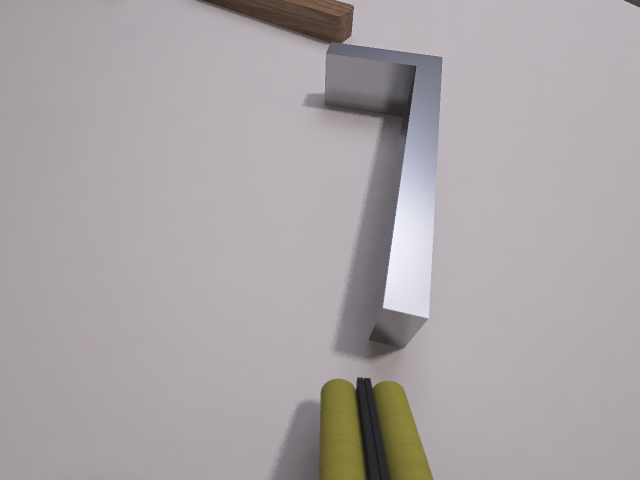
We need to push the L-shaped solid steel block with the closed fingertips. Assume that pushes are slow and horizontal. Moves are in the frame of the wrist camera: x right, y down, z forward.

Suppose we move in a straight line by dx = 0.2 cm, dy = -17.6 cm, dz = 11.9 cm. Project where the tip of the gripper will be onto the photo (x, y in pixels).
(343, 59)

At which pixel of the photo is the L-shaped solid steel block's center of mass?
(399, 145)

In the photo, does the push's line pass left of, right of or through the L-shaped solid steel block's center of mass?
Left of it

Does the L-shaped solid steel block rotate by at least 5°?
Yes.

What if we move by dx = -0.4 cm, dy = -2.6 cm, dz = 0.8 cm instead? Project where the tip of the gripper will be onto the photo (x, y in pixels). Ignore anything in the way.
(348, 309)

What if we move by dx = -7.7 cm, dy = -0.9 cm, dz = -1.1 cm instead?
(106, 378)
